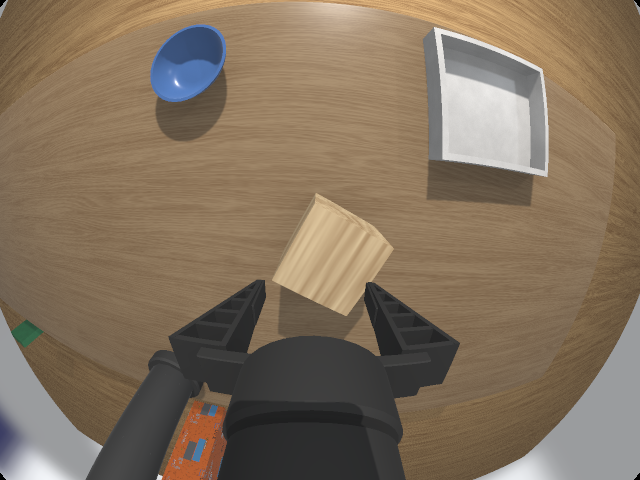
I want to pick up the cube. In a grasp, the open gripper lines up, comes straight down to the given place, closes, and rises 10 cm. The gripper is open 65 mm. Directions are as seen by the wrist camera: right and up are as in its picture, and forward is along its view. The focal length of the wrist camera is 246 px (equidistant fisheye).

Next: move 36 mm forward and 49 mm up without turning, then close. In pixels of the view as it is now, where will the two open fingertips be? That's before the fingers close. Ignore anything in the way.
[275, 218] and [357, 220]

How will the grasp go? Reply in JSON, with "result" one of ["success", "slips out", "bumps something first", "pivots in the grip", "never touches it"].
{"result": "bumps something first"}
